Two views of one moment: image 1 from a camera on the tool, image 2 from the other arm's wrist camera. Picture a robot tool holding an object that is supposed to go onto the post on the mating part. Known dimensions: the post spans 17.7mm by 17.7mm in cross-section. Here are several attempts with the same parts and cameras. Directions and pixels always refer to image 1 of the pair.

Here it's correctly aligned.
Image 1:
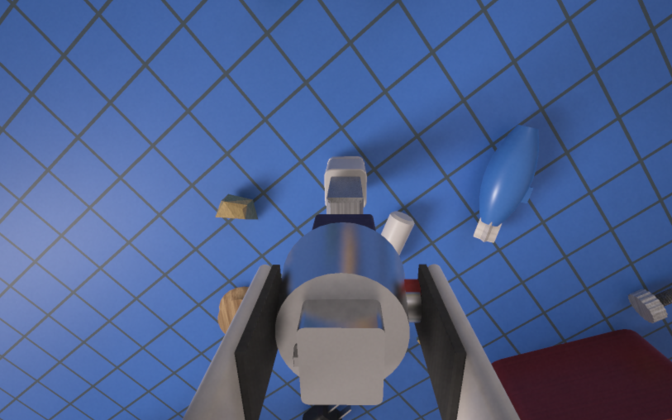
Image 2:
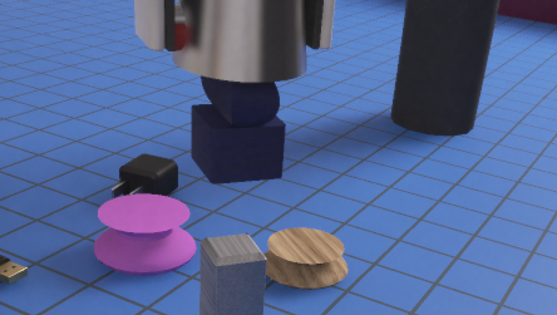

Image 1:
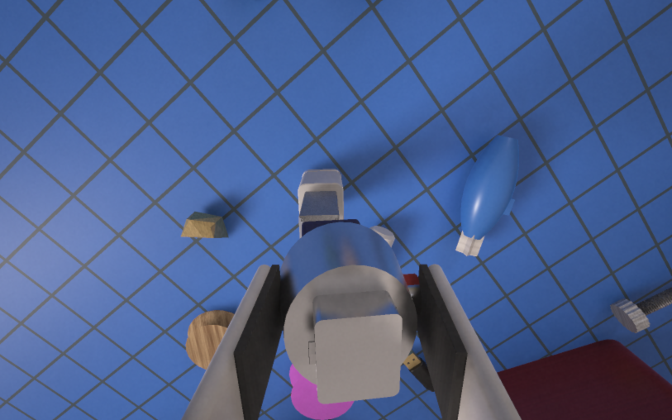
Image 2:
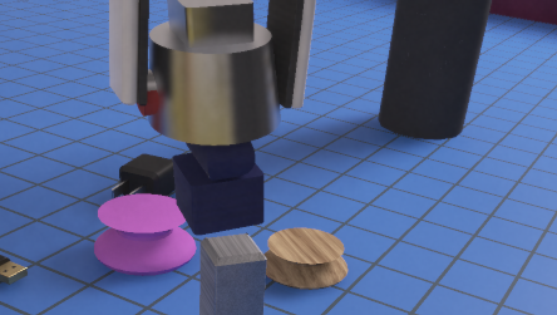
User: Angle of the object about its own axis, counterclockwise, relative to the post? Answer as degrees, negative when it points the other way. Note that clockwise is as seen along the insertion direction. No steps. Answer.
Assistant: 0
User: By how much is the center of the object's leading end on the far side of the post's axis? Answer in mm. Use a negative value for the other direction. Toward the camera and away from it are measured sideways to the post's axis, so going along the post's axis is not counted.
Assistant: -0.2
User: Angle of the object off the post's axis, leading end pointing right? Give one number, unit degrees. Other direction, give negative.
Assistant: -4
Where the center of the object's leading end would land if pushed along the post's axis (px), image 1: (330, 235)

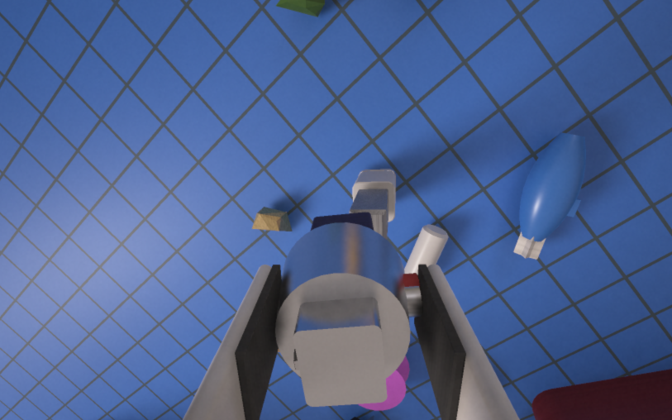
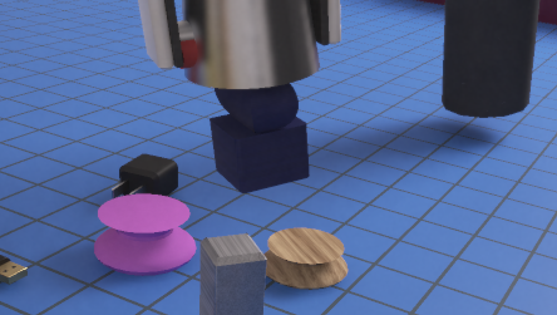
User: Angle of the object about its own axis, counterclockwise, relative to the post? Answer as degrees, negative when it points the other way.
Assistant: 3
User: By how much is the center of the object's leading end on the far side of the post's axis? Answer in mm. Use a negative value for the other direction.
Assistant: -2.3
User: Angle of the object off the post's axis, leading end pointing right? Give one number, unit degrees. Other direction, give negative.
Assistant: -8
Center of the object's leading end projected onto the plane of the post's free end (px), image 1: (352, 219)

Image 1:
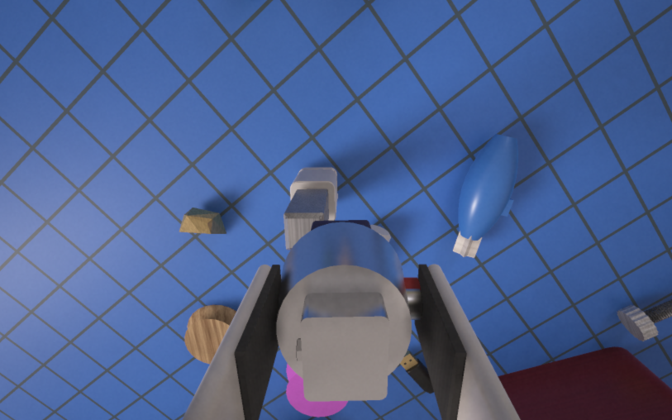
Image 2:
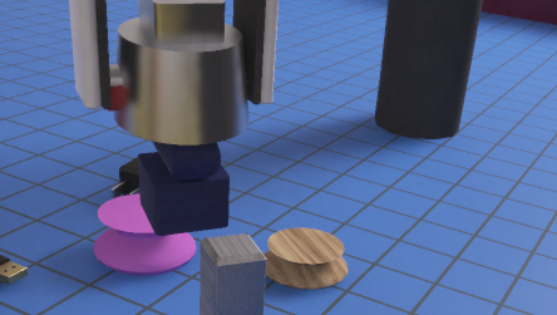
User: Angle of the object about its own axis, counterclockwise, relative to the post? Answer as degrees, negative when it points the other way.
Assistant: 0
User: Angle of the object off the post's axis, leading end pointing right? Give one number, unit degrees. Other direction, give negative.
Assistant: -1
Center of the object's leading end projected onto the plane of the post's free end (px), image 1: (341, 235)

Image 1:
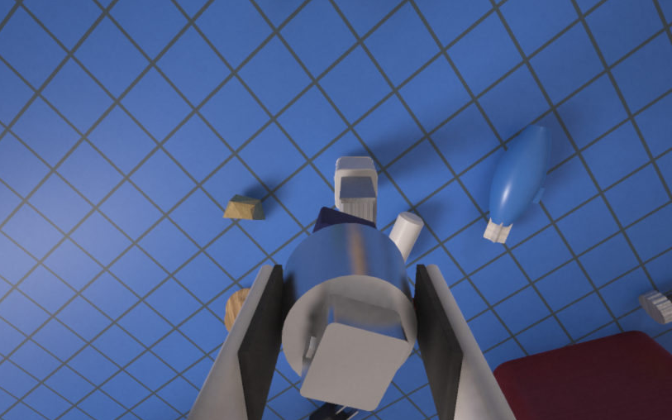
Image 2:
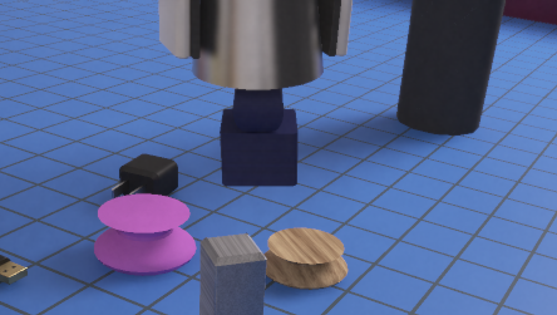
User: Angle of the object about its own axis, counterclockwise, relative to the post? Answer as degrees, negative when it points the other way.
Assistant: -21
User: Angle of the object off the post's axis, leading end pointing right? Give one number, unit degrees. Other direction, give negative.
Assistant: -4
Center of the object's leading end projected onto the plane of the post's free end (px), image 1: (341, 217)
